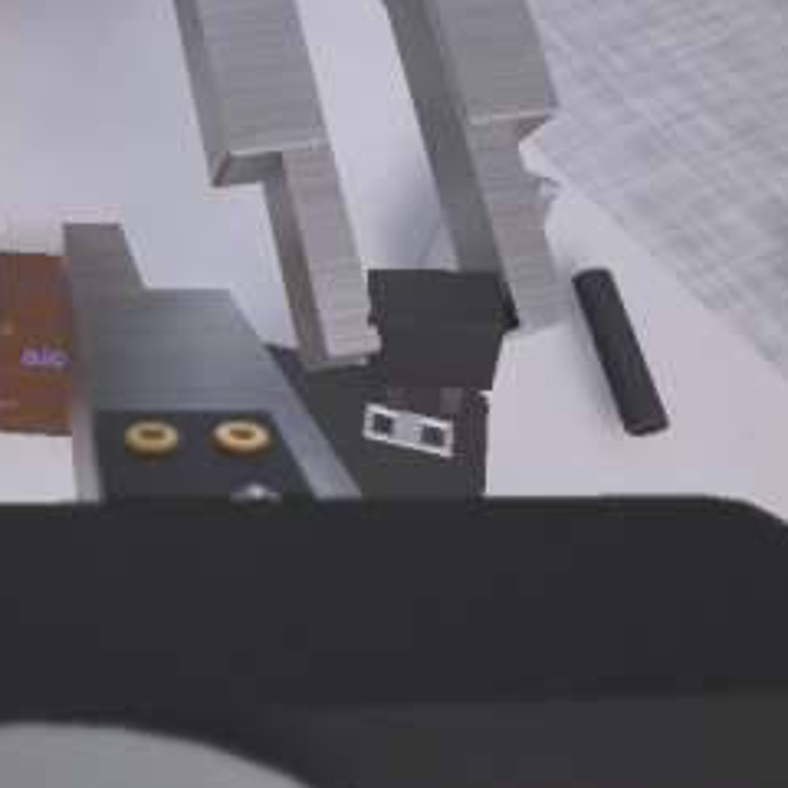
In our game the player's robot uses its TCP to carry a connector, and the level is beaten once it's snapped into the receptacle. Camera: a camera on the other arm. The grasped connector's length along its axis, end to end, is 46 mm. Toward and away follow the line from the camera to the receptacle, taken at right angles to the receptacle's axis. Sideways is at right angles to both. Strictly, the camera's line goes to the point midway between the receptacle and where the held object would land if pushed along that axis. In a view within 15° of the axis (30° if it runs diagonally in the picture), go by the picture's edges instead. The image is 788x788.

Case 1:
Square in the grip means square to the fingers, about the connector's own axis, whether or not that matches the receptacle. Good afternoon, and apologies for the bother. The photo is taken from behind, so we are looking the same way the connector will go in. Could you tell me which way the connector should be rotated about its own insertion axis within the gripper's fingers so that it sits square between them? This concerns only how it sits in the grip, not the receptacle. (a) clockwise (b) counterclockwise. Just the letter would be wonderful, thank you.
b
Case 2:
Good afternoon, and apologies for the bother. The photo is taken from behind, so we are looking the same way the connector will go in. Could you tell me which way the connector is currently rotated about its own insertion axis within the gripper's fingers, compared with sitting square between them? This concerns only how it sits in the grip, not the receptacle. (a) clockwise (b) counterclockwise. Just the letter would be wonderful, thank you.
a
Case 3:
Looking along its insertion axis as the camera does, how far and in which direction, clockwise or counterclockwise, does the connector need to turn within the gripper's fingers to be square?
It needs to turn 19.8° counterclockwise in the fingers.
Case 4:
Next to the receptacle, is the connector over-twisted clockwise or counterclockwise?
counterclockwise
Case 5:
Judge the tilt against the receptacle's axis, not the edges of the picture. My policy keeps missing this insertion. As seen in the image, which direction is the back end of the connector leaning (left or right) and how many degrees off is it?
Left, 10.5 degrees
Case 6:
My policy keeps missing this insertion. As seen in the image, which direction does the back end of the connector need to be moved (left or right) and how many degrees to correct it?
Right, 10.5 degrees
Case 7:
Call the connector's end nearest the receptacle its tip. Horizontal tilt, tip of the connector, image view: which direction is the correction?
Left
